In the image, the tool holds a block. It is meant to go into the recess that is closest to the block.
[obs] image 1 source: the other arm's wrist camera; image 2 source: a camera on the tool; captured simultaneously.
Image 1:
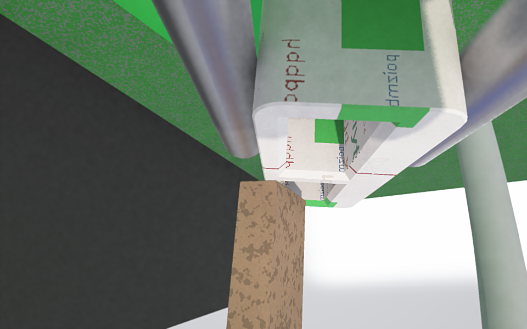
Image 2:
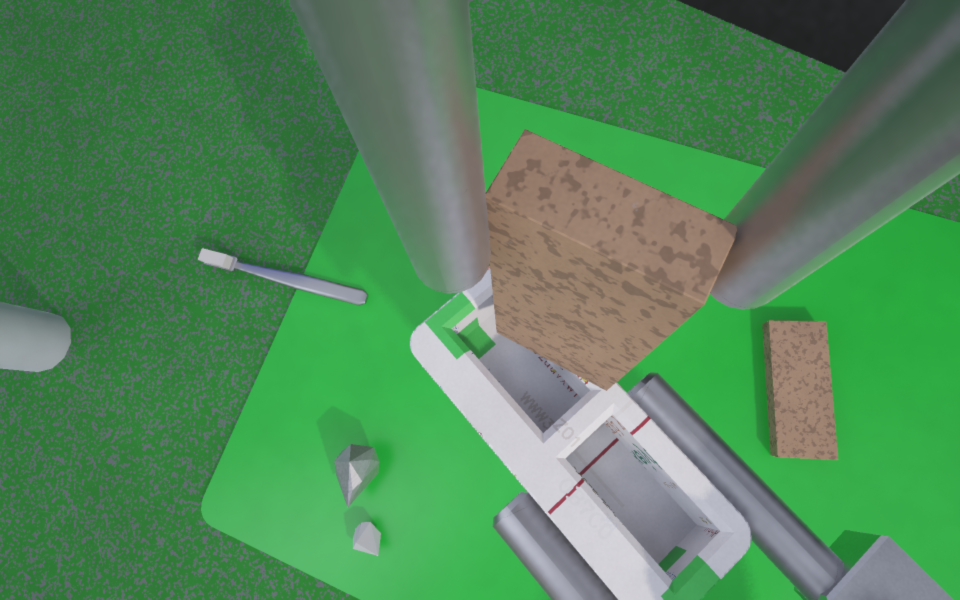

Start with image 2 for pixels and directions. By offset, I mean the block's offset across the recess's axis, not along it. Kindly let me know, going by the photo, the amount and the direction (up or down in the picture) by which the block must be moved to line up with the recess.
Down, 4.5 mm
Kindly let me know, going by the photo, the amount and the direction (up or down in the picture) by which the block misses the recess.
Up, 4.5 mm
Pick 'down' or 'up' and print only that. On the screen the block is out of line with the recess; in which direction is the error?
up
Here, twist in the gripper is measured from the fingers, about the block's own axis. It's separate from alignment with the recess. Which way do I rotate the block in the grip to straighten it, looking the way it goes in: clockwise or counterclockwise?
counterclockwise
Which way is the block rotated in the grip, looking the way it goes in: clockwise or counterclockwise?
clockwise
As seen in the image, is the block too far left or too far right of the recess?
Too far right
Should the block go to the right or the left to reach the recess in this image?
The left
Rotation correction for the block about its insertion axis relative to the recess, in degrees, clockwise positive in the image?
+20
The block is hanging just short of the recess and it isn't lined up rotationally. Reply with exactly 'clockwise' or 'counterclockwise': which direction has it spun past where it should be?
counterclockwise
